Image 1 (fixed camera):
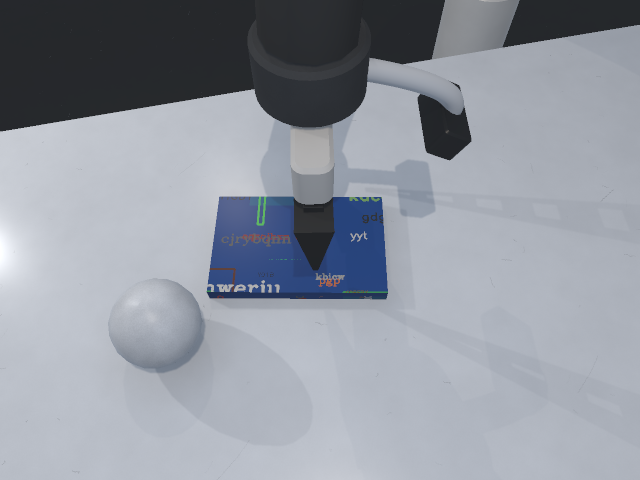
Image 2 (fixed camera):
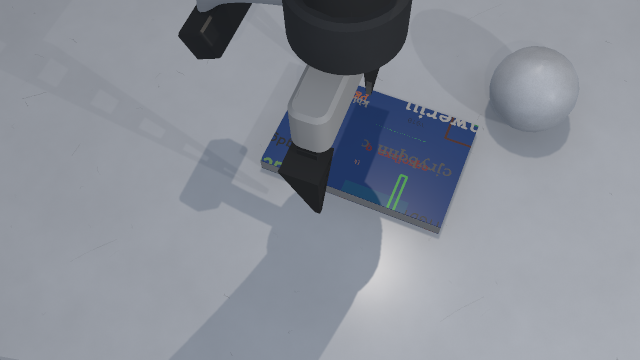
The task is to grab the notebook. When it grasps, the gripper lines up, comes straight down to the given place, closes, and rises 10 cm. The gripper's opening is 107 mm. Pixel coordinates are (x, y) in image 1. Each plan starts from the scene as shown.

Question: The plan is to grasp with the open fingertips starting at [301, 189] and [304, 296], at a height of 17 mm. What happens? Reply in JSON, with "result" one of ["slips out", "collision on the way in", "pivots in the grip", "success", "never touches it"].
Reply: {"result": "never touches it"}

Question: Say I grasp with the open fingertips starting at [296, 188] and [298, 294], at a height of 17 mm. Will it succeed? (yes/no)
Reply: no

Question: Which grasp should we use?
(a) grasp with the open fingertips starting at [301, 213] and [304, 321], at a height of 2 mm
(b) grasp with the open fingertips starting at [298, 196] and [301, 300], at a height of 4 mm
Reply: (b)

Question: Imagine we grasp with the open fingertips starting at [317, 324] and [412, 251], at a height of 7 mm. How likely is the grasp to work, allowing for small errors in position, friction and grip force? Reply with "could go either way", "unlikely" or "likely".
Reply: unlikely

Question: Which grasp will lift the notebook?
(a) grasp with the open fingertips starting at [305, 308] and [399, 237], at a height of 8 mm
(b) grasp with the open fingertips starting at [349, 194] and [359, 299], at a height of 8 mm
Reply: (b)

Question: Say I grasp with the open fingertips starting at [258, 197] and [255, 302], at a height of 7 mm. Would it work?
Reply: Yes.

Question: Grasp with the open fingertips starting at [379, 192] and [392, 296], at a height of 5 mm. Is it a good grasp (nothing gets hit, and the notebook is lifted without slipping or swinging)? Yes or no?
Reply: No
